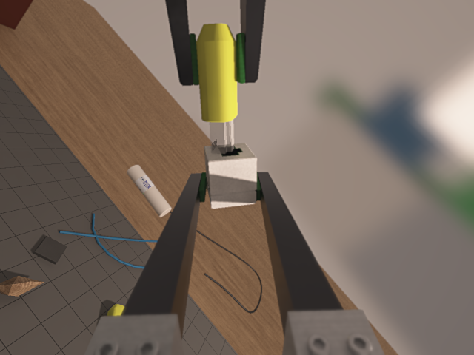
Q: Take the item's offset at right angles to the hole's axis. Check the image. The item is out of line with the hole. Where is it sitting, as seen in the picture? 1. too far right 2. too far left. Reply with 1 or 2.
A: 2

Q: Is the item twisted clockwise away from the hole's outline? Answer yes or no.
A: Yes
